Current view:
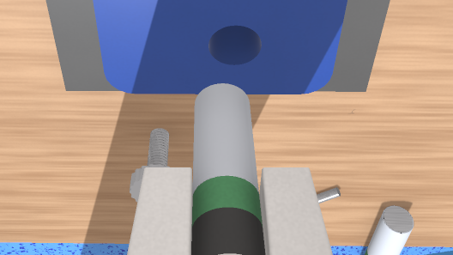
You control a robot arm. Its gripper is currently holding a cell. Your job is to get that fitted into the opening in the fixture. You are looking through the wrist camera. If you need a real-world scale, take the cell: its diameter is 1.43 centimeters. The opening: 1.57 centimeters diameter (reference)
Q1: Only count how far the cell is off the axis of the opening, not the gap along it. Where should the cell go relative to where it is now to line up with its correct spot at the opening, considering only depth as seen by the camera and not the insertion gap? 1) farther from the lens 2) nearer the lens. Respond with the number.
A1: 1

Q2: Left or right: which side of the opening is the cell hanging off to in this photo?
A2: left

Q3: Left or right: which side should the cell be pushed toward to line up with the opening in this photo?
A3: right

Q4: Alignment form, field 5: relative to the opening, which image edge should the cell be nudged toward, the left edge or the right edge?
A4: Right edge

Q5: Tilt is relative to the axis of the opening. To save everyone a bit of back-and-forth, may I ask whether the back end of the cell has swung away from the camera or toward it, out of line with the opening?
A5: Toward

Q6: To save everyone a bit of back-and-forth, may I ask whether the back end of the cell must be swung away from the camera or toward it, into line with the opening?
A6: Away
